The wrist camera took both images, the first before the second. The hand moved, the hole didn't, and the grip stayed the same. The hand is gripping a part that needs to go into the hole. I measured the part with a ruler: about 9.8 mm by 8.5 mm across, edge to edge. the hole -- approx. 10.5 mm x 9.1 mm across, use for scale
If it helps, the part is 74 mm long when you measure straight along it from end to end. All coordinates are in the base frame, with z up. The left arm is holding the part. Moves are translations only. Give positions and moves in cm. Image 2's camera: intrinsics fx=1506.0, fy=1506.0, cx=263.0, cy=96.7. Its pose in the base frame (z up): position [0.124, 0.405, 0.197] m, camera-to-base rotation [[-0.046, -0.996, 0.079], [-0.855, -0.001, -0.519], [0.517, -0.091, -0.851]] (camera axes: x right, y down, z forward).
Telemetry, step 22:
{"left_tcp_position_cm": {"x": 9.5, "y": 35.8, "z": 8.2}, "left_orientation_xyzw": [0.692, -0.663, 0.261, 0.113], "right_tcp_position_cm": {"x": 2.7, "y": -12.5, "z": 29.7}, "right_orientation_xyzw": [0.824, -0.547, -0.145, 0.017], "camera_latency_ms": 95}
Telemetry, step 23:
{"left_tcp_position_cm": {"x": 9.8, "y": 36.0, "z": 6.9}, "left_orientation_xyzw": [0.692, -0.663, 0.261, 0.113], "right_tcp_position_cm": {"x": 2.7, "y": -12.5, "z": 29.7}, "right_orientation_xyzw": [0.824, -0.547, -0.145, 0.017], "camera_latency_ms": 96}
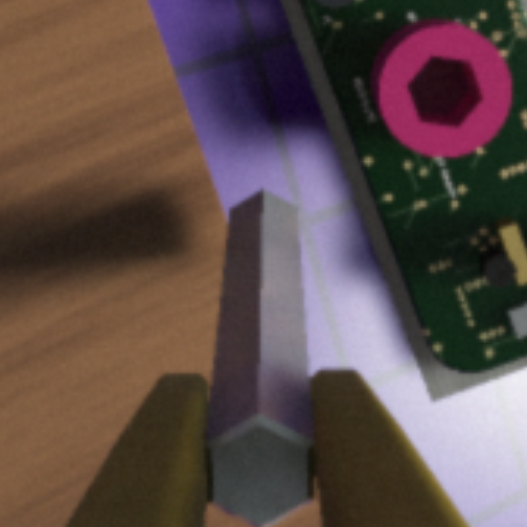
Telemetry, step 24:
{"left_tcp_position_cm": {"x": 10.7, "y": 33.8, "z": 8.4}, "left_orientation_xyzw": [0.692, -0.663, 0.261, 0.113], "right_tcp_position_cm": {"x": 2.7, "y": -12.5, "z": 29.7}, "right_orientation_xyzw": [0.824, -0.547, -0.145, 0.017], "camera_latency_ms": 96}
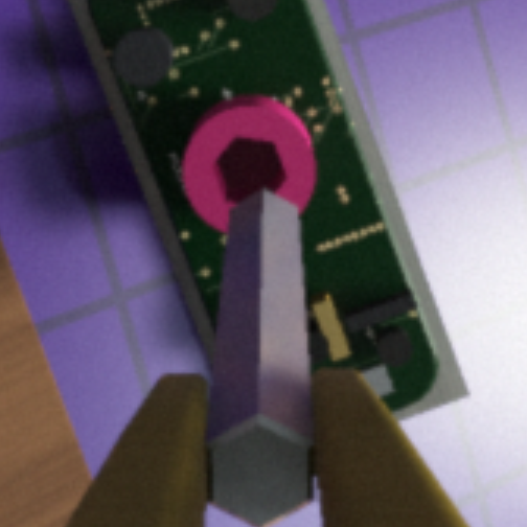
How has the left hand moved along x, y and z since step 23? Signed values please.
{"x": 0.9, "y": -2.2, "z": 1.5}
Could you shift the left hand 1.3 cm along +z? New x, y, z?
{"x": 10.7, "y": 33.8, "z": 9.7}
